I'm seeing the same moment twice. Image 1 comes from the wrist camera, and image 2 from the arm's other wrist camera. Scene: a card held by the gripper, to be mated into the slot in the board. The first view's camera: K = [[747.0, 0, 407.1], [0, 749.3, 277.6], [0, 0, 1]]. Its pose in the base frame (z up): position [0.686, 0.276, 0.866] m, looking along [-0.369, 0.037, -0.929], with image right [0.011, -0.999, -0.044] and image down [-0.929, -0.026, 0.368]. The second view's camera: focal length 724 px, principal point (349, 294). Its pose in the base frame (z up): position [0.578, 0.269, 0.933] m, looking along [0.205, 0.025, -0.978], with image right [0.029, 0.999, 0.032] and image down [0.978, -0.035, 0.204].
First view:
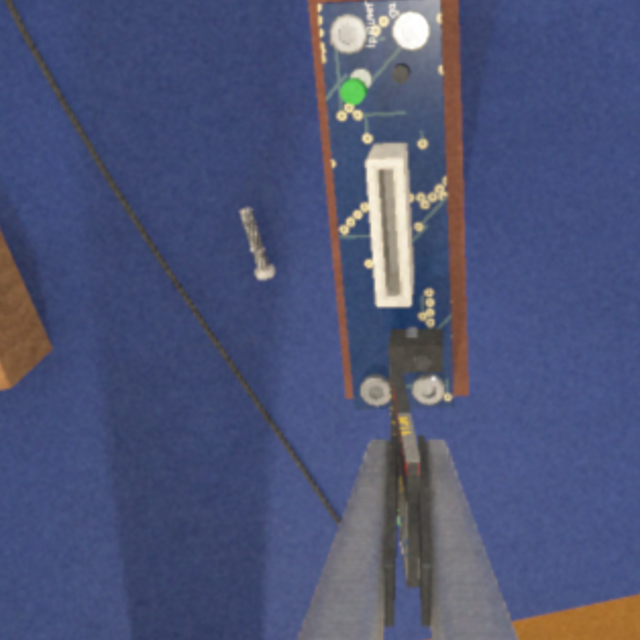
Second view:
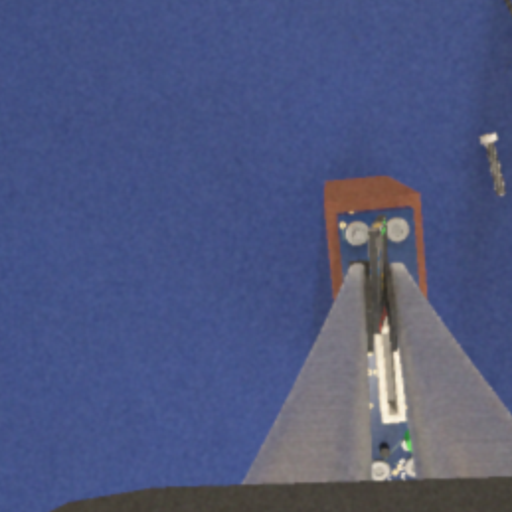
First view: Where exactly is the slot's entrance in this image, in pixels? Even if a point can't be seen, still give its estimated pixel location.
(389, 235)

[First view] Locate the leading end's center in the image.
(395, 416)

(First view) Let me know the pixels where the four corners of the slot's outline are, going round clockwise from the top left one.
(377, 170), (392, 169), (400, 297), (386, 297)

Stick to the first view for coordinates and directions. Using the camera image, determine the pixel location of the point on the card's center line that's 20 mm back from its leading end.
(405, 479)

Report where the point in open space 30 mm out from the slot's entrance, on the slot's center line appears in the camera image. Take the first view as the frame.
(375, 300)

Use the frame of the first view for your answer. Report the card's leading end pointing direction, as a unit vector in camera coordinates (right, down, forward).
[-0.10, -0.36, 0.93]

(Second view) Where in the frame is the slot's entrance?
(390, 375)

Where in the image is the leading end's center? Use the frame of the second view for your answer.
(384, 259)

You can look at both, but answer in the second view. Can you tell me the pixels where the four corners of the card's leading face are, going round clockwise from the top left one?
(378, 214), (386, 214), (389, 302), (381, 303)

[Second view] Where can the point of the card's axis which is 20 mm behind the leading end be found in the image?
(378, 273)

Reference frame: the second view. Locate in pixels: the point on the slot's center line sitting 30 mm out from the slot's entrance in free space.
(401, 413)

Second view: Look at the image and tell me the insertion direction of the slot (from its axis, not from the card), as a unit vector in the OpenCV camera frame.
[-0.03, -0.20, 0.98]

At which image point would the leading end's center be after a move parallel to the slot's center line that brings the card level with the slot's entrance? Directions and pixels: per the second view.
(382, 255)

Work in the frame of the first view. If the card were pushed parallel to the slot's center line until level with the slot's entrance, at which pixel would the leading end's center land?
(397, 399)

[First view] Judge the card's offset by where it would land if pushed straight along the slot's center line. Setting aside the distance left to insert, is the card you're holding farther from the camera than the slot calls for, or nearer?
Farther

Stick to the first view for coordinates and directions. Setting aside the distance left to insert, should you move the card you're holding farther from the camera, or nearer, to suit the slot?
Nearer

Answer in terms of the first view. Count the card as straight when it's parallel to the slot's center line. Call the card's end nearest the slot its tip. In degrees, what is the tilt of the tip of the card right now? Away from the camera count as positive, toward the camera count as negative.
+2°

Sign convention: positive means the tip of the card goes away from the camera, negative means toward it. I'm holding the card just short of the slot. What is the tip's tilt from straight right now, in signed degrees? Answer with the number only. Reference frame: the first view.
2

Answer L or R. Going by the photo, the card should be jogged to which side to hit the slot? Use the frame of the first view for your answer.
L

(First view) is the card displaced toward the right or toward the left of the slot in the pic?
toward the right

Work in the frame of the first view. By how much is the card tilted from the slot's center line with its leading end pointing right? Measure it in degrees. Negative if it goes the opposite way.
-8

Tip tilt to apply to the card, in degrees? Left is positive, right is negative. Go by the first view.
-8°

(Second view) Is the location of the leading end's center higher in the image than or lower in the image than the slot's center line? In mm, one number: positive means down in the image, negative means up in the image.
-35

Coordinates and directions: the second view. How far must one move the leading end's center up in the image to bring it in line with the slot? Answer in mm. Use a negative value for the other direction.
-35

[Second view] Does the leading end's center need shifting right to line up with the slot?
Yes
